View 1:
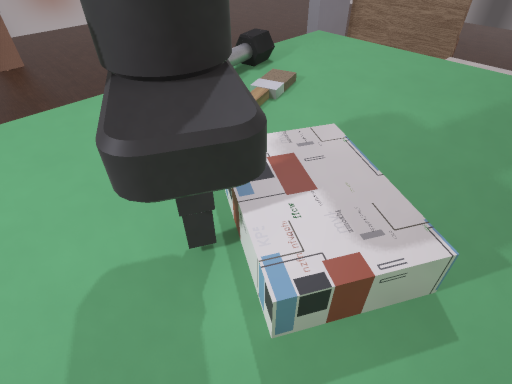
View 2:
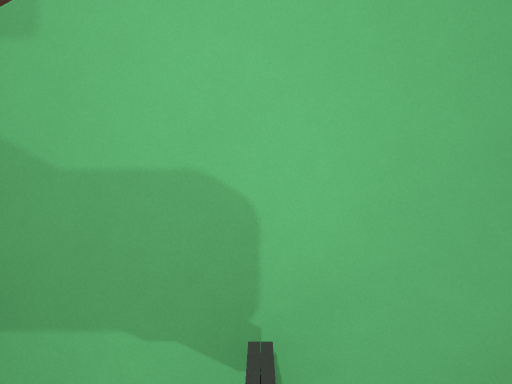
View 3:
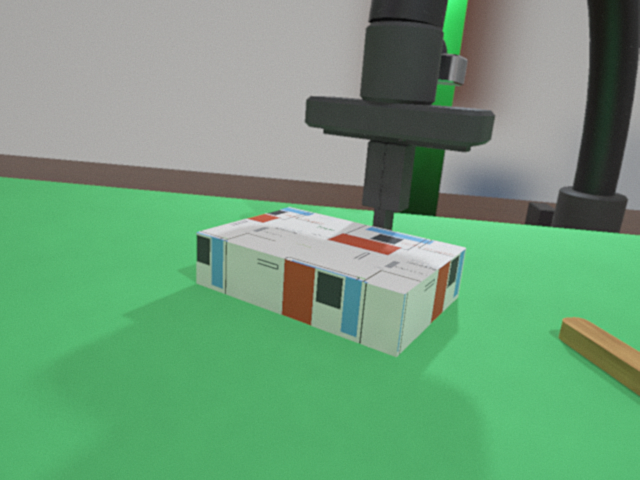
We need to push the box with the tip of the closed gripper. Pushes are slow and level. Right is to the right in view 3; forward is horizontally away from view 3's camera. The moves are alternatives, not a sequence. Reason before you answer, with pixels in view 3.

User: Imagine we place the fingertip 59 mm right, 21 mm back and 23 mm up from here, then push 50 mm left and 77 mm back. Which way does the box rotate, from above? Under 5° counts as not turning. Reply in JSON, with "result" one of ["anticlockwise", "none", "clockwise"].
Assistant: Center of mass: [331, 265]
Path: [459, 242] to [414, 273]
Looking along the push, its line passes 61 mm left of the center of mass.
Pushing on the left turns it clockwise.
Answer: {"result": "clockwise"}

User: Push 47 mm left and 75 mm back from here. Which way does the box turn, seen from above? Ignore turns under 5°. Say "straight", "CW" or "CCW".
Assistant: Center of mass: [331, 265]
Path: [379, 255] to [325, 285]
The line of the push goes through the center of mass.
That leaves almost no lever to turn it.
Answer: straight

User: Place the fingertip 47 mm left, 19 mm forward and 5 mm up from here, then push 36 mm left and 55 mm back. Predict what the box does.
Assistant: Center of mass: [331, 265]
Path: [325, 239] to [279, 257]
Looking along the push, its line passes 50 mm right of the center of mass.
Pushing on the right turns it counterclockwise.
Answer: It slides, and turns counterclockwise by about 25° (seen from above).

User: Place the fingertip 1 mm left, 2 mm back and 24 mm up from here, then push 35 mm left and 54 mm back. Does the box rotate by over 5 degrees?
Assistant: Center of mass: [331, 265]
Path: [381, 229] to [342, 247]
The line of the push goes through the center of mass.
That leaves almost no lever to turn it.
Answer: No

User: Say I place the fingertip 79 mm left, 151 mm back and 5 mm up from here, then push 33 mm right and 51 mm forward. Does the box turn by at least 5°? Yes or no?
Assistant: Center of mass: [331, 265]
Path: [269, 326] to [326, 293]
Looking along the push, its line passes 15 mm right of the center of mass.
Pushing on the right turns it counterclockwise.
Answer: Yes
